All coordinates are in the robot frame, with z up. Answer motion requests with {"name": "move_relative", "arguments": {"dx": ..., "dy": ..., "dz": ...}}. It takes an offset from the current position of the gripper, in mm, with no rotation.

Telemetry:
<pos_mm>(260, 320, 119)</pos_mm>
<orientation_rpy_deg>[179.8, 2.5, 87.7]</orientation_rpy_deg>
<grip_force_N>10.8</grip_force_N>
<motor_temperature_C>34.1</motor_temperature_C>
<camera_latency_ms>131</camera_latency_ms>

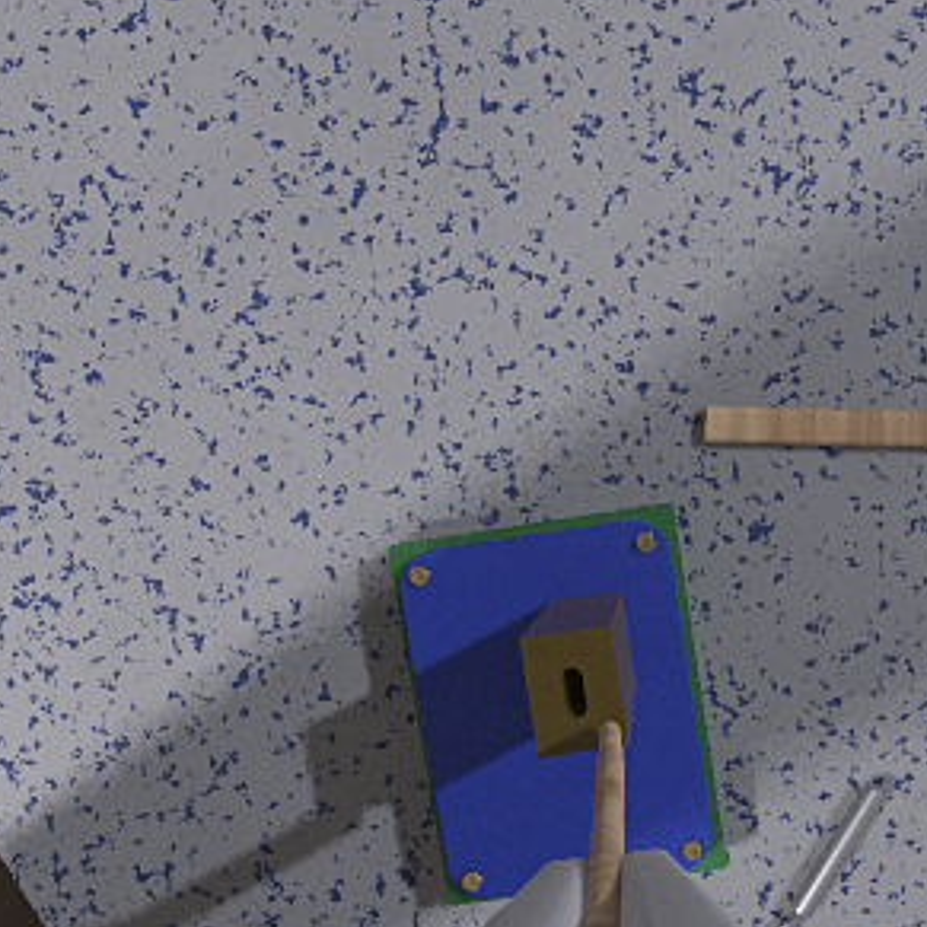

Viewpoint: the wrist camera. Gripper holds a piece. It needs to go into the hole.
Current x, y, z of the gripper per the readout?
(260, 320, 119)
